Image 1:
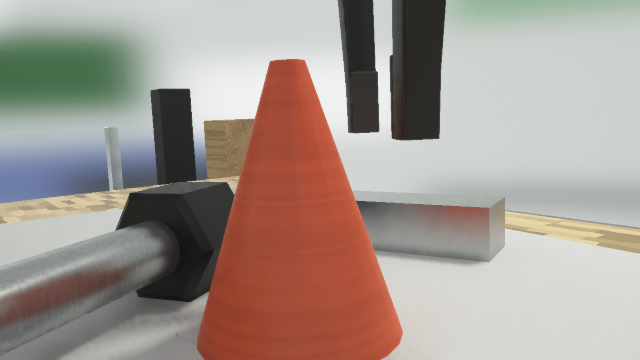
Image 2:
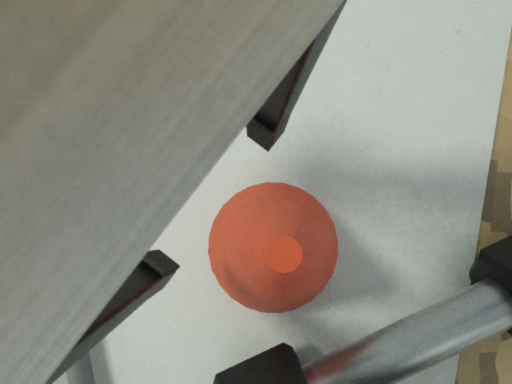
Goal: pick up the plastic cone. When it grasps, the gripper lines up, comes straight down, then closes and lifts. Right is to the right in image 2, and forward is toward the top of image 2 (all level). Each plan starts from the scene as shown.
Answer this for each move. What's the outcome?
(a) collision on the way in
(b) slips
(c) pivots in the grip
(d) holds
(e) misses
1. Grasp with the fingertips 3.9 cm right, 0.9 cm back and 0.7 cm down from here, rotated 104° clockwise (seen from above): b
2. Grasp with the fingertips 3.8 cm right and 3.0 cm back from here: b
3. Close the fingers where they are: e
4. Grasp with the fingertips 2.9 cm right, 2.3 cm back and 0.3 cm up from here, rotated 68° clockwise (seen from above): d
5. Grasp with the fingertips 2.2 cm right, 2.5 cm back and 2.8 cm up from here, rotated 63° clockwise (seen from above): e
